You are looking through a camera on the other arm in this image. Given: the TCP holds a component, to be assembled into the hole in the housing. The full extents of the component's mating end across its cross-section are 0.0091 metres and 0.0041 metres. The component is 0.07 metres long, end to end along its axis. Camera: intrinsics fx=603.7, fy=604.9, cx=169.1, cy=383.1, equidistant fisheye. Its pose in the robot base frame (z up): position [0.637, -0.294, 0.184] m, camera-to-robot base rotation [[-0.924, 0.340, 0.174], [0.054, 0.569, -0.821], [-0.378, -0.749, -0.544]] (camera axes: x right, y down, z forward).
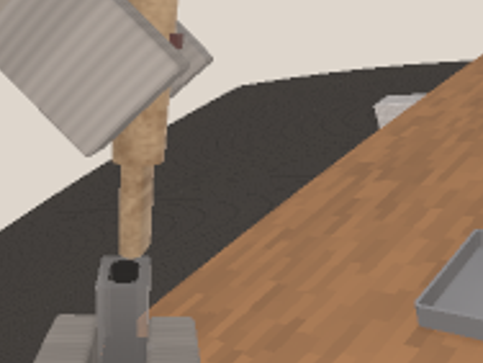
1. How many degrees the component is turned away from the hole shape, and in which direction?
14° clockwise
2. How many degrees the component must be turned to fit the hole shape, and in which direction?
14° counterclockwise
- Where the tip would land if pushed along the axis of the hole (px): (134, 270)
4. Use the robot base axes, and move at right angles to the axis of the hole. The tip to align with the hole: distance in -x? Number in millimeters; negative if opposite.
-2
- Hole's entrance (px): (124, 271)
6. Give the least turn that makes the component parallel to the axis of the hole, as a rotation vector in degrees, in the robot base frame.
[0, 1, 0]
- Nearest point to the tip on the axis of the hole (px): (124, 249)
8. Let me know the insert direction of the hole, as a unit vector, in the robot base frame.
[0.41, 0.00, -0.91]
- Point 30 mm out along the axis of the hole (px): (124, 102)
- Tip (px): (135, 249)
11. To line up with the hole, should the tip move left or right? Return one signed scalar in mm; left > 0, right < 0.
2
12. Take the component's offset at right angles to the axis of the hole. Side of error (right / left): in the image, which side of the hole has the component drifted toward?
Right
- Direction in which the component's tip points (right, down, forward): [-0.05, 0.82, 0.57]
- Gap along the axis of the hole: 4 mm
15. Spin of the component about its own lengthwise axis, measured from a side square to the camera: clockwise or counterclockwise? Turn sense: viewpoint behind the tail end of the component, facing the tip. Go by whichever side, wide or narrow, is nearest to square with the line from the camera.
Clockwise
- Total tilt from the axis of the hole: 1 deg
